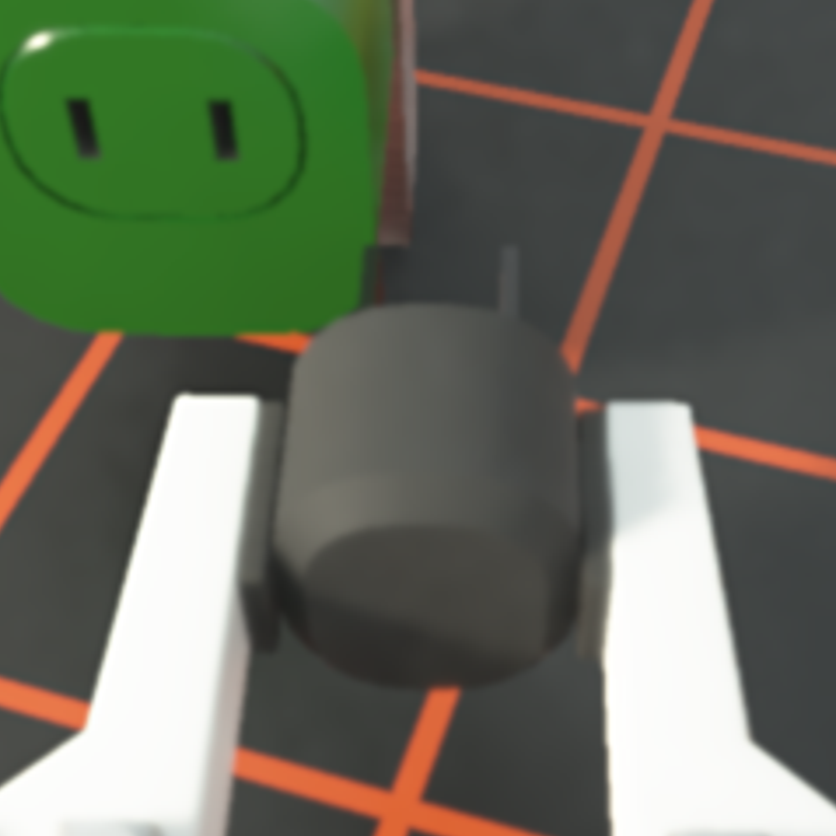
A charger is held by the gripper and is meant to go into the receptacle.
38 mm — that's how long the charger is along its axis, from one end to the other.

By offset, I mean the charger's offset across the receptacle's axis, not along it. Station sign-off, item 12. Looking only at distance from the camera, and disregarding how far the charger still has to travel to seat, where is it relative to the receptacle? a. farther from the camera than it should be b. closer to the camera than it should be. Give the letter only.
a
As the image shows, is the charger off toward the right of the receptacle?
Yes
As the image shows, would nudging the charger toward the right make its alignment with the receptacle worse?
Yes
